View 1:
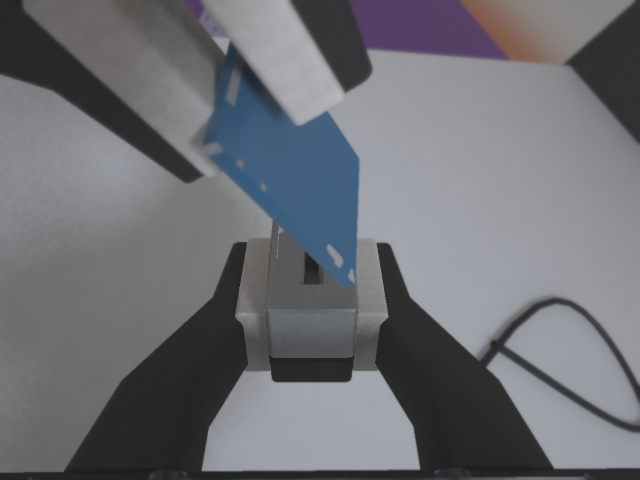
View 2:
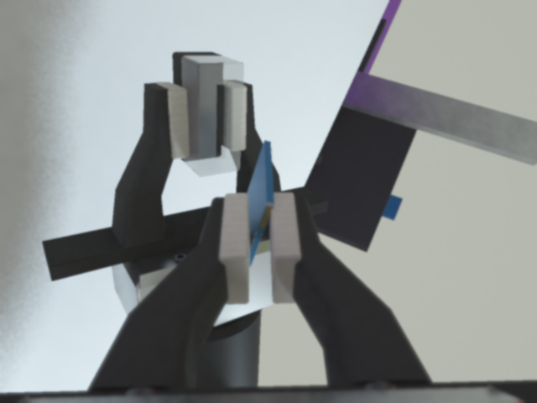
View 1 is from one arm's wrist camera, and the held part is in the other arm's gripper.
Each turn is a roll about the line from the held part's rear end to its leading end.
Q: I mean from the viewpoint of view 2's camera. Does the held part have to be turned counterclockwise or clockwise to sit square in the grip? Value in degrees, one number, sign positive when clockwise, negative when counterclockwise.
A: -16

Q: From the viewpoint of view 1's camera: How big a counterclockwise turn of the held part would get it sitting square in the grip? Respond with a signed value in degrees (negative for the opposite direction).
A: 16
